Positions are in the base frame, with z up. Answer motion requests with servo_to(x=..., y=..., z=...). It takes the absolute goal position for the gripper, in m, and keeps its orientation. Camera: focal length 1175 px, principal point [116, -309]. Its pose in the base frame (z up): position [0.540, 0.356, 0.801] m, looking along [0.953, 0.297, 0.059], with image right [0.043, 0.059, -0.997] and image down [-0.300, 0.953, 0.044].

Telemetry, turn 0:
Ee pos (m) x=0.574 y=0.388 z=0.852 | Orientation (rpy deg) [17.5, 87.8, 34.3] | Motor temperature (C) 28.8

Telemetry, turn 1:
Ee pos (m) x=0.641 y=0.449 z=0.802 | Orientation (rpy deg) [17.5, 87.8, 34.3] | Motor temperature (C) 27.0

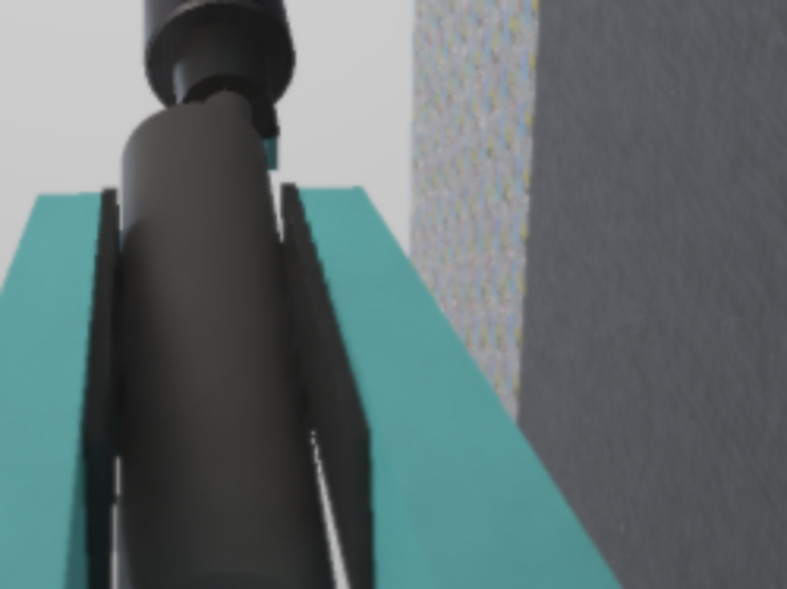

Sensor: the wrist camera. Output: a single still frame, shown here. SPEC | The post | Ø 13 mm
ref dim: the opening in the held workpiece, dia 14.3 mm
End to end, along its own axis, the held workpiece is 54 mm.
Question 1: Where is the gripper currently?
x=0.641 y=0.449 z=0.802
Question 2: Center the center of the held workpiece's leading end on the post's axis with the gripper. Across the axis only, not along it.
servo_to(x=0.641, y=0.449, z=0.798)
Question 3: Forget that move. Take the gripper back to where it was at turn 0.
servo_to(x=0.574, y=0.388, z=0.852)
